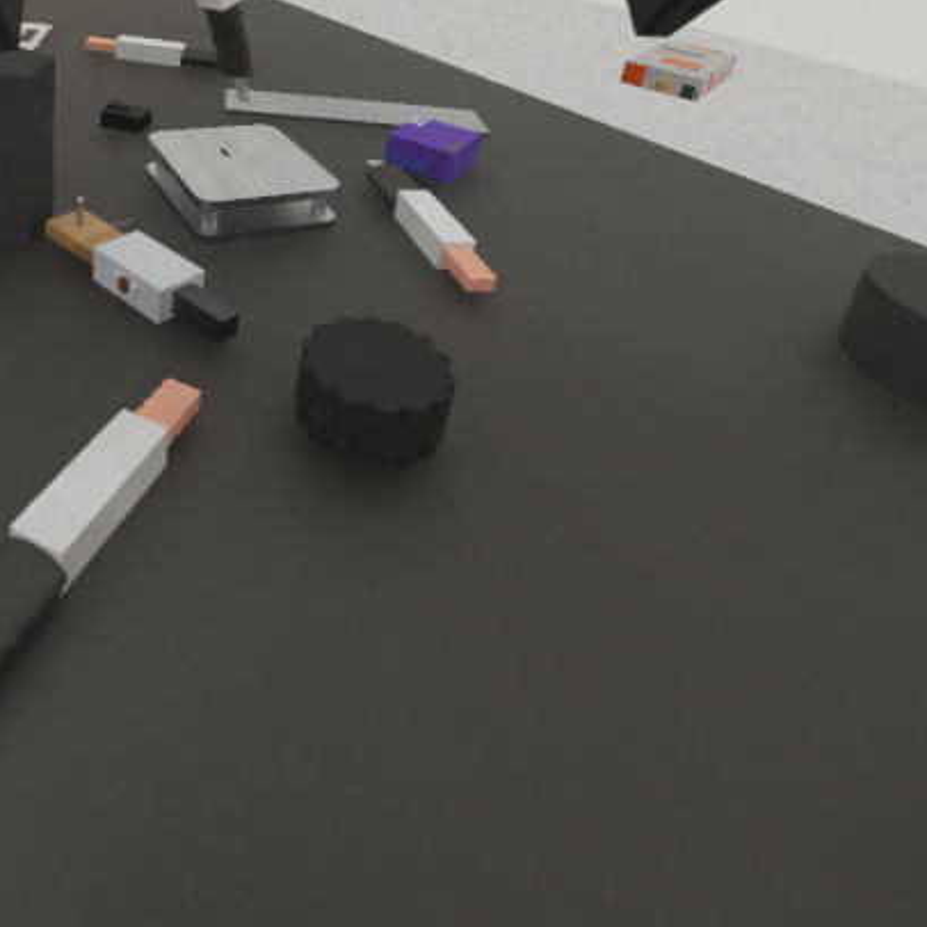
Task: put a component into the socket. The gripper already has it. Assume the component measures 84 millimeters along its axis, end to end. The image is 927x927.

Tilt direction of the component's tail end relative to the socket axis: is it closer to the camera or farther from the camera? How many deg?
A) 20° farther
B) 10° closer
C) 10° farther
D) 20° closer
B
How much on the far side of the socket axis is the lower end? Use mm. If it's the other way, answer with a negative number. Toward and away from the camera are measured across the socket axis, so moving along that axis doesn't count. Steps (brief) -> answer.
Lower end at [243, 101], socket at [224, 152]
Gap along the axis ≈ 20.2 mm
Pushed straight in, it lands at [237, 159]
Its miss has a component of 4.8 px closer to the camera
Scale that way ≈ 1.19 px/mm
Offset = 4.8 / 1.19 = 4.0 mm
Final answer: -4.0
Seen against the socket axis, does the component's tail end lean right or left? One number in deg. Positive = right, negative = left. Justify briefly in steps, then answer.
Lower end at [243, 101]
30 mm back along its center line: [224, 15]
If it were straight, that would be at [253, 9]
The difference has a component of 28.5 px left
At about 3.3 px/mm, that's 28.5 / 3.3 = 8.6 mm
Its tail end leans asin(8.6 / 30) = 17° that way, so its lower end points right
Final answer: -17
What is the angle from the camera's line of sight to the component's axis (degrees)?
62°
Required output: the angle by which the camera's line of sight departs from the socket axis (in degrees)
67°
